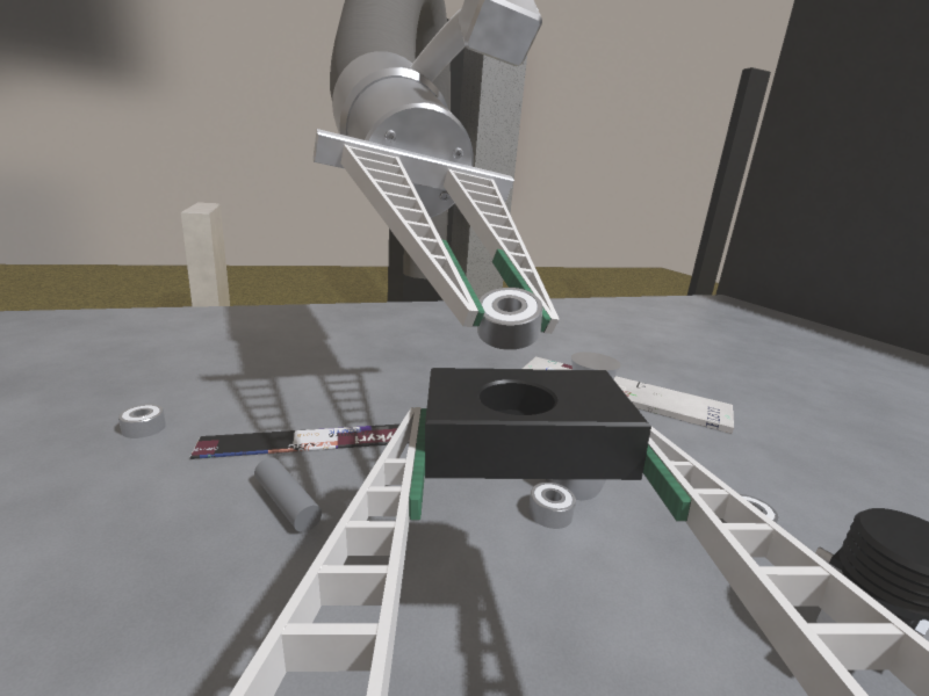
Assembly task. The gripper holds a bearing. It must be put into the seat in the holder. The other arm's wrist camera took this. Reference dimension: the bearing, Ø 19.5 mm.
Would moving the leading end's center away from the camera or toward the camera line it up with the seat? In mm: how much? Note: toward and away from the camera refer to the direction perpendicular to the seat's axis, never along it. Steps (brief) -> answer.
Leading end at (508, 329), seat at (517, 396)
Gap along the axis ≈ 10.6 mm
Pushed straight in, it lands at (506, 361)
Its miss has a component of 33.4 px away from the camera
Scale that way ≈ 1.37 px/mm
Offset = 33.4 / 1.37 = 24.4 mm
=> 24.4 mm toward

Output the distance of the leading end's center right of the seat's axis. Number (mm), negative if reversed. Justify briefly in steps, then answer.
Leading end at (508, 329), seat at (517, 396)
Gap along the axis ≈ 10.6 mm
Pushed straight in, it lands at (506, 361)
Its miss has a component of 12.7 px left
Scale that way ≈ 3.45 px/mm
Offset = 12.7 / 3.45 = 3.7 mm
=> -3.7

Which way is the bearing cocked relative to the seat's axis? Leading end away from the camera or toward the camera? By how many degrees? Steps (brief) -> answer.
If it were straight, the bearing would be seen about 72° from end-on
It's seen about 53° from end-on
Its rear end leans 72 - 53 = 19° toward the camera, so its leading end points away from the camera
=> 19° away

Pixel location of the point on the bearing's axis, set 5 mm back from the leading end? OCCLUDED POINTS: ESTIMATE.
(509, 316)

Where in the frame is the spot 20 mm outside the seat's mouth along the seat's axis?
(522, 324)
